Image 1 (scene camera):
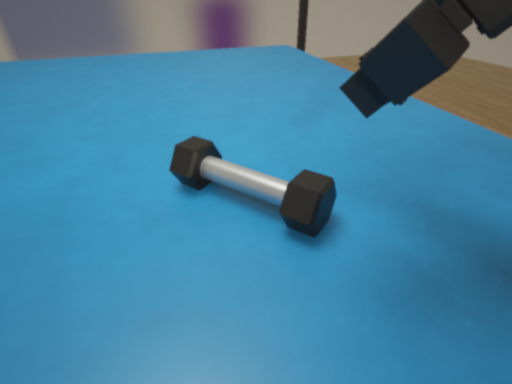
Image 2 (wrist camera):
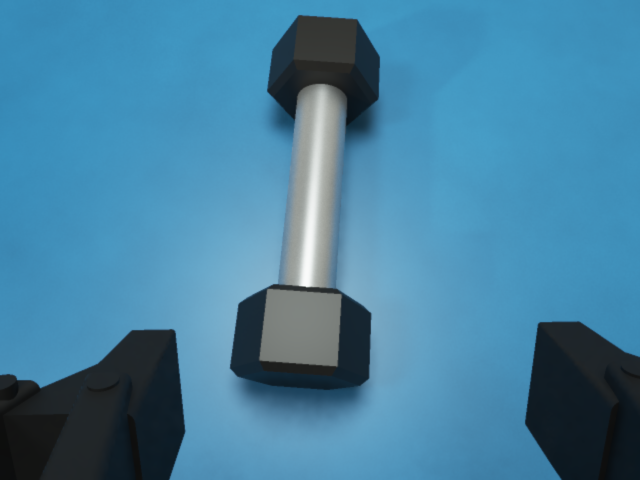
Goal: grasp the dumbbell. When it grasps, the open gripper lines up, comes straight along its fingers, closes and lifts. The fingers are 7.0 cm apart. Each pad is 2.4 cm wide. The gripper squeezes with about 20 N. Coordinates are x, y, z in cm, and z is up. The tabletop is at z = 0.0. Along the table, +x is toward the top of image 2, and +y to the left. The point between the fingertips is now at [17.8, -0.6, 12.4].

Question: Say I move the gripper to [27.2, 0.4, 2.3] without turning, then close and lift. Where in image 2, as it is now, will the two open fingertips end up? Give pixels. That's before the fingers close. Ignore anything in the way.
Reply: [231, 193] and [389, 191]

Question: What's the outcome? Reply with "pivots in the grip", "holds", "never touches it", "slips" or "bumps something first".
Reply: holds
